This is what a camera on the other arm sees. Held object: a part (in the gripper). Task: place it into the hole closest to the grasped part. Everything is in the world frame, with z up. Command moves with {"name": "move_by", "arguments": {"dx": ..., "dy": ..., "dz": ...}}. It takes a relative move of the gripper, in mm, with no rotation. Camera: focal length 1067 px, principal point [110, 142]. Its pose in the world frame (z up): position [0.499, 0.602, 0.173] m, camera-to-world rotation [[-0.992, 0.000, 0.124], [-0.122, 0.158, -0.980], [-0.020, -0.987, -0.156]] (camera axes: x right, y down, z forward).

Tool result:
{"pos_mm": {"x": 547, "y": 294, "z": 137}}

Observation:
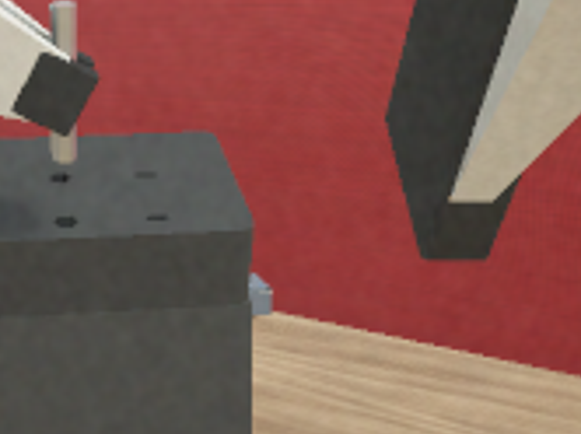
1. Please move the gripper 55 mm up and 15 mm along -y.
{"name": "move_by", "arguments": {"dx": 0, "dy": -15, "dz": 55}}
